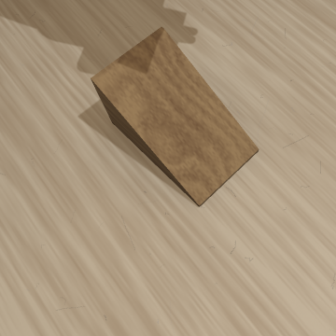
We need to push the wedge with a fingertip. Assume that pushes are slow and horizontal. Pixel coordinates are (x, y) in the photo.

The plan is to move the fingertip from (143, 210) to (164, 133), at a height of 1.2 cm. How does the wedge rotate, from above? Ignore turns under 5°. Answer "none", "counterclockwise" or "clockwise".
counterclockwise
